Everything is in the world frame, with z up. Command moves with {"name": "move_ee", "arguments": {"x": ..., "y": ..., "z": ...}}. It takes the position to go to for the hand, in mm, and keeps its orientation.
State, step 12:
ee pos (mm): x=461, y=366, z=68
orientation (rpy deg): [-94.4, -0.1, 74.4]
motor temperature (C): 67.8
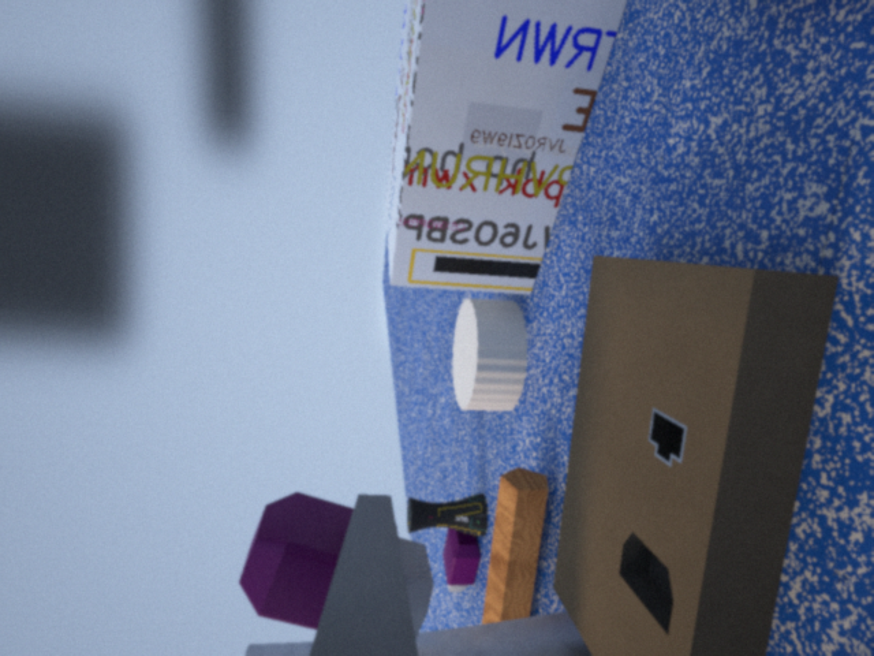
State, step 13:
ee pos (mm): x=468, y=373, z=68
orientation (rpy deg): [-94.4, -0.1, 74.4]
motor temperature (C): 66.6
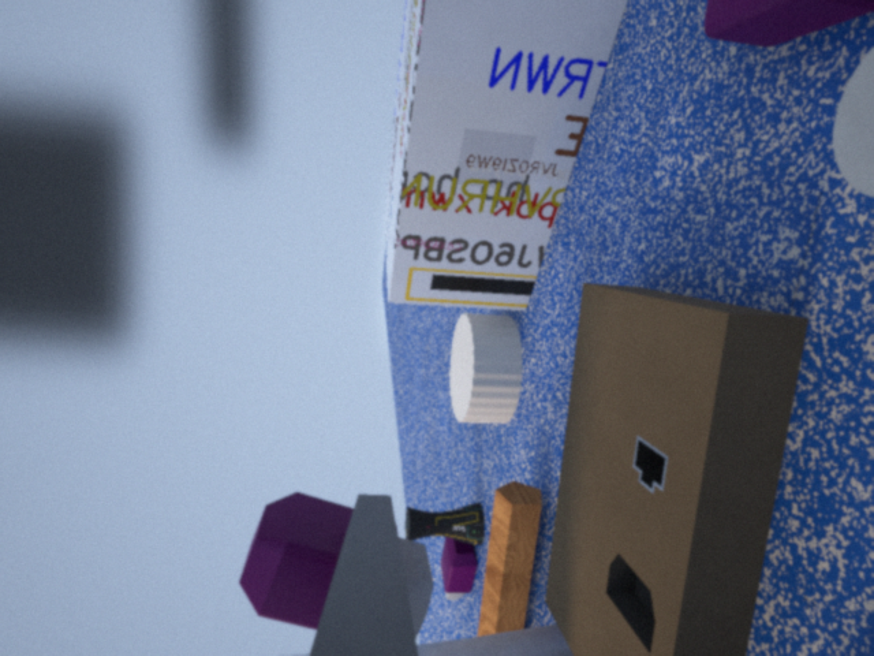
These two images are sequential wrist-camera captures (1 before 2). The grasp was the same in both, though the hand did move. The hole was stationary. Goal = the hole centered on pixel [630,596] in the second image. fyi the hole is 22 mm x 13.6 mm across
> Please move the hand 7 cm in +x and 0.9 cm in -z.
{"name": "move_ee", "arguments": {"x": 538, "y": 373, "z": 59}}

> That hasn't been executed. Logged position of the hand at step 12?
x=461, y=366, z=68

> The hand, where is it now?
x=468, y=373, z=68
